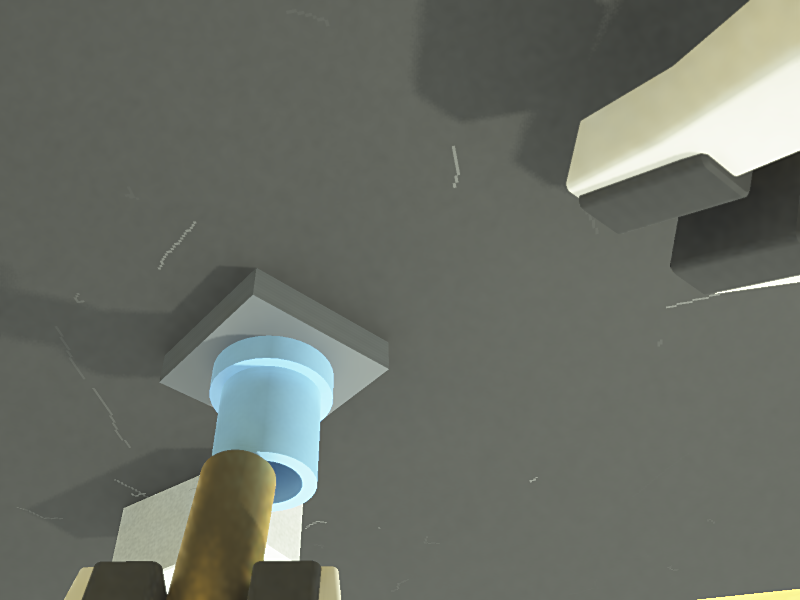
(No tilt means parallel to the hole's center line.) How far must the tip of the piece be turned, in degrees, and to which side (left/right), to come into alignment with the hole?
3 degrees, left

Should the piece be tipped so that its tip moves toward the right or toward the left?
Its tip should move toward the left.

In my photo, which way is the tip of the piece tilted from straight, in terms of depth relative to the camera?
Away from the camera

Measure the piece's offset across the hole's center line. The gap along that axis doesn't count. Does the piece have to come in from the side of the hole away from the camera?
No

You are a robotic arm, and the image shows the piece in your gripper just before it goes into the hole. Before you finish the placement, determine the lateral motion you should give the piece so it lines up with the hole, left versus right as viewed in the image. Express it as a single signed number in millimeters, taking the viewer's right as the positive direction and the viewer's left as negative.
+4 mm
